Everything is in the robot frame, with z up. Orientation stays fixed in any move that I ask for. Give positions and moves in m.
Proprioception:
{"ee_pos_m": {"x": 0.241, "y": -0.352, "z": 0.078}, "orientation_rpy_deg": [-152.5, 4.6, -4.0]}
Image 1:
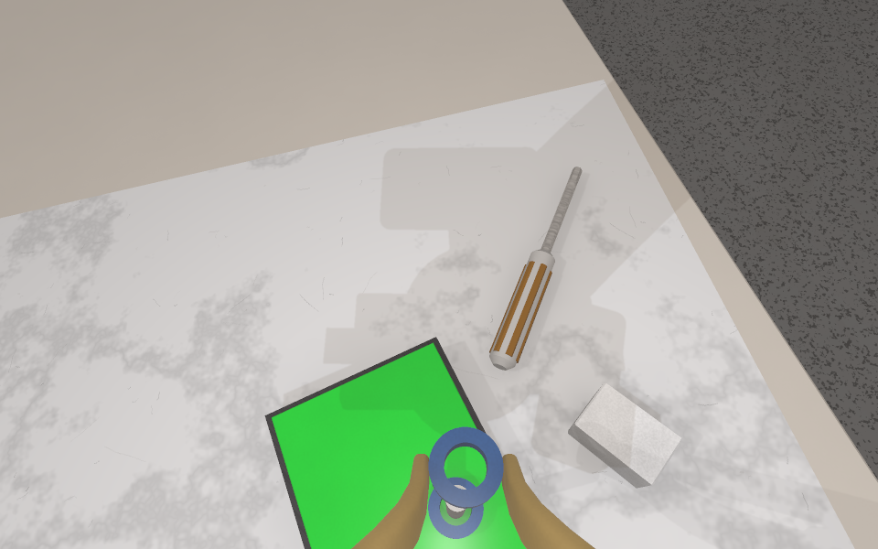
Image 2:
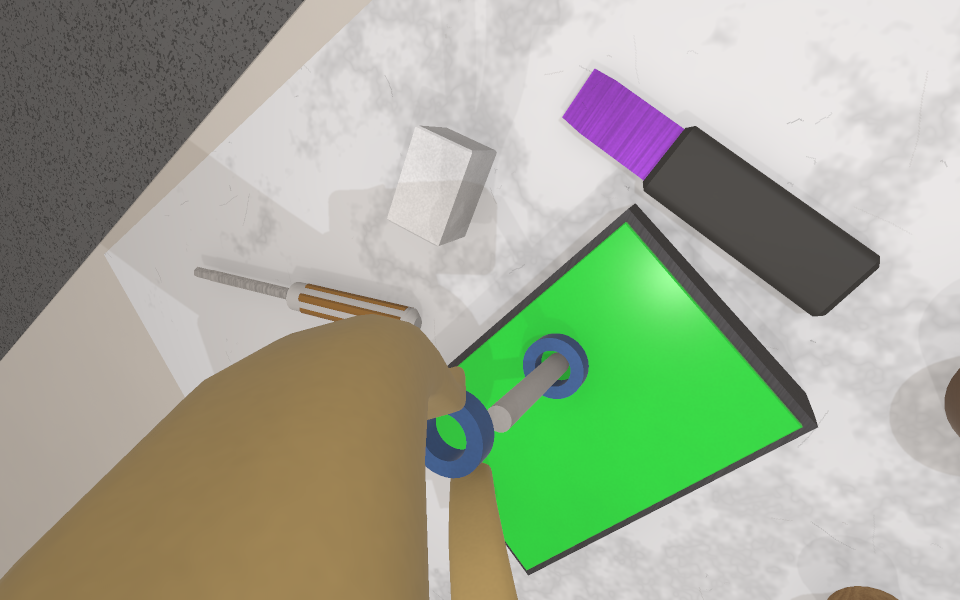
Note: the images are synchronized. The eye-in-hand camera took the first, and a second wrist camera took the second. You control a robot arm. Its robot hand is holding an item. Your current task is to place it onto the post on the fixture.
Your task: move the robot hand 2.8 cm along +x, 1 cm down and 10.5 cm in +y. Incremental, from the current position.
{"x": 0.028, "y": 0.105, "z": -0.010}
